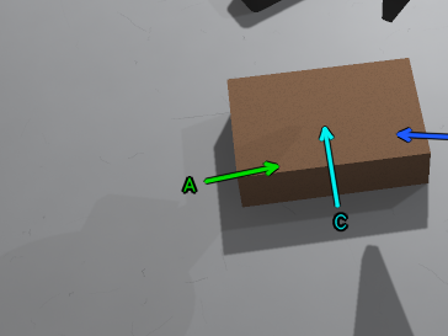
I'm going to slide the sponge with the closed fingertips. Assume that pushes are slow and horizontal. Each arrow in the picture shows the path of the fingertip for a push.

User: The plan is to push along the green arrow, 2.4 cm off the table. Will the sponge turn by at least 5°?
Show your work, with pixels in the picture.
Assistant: The push goes from (206, 181) to (276, 166).
In the picture, it goes mostly right.
The center of mass is at (327, 131). Projected to the push's height, it's at (326, 122).
The push's line passes below the center of mass.
Pushing right, below the center of mass, turns it counterclockwise.
Answer: Yes
